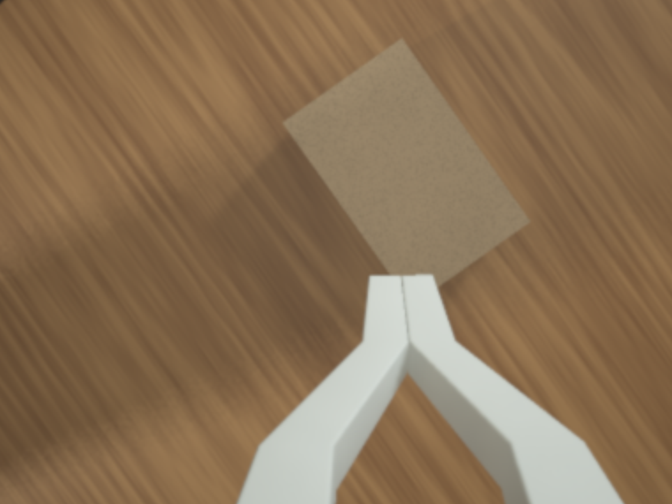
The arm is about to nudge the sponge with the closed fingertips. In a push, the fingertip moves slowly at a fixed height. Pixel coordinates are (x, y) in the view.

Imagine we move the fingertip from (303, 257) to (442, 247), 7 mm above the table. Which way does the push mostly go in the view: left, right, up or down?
right

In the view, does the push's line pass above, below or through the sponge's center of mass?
Below it

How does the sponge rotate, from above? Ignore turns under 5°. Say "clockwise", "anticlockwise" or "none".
anticlockwise
